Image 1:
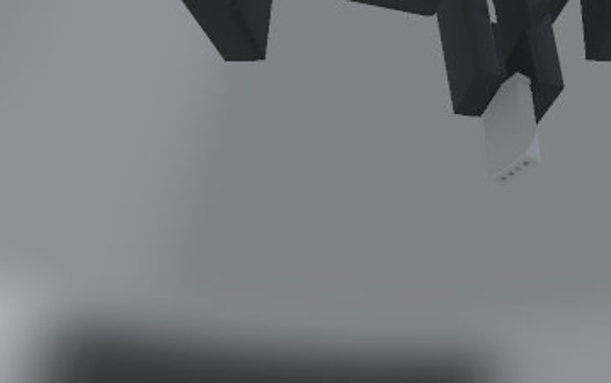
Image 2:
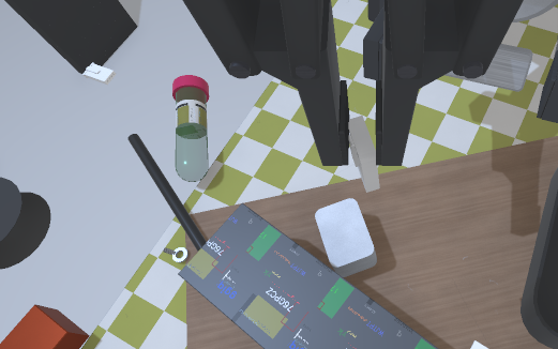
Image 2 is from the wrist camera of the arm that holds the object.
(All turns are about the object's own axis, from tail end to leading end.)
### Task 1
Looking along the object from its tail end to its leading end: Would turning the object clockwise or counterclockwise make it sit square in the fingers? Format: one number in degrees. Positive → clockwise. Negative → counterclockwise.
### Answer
18
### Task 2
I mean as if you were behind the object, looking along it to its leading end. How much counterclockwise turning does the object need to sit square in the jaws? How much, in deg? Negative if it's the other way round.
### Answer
-18
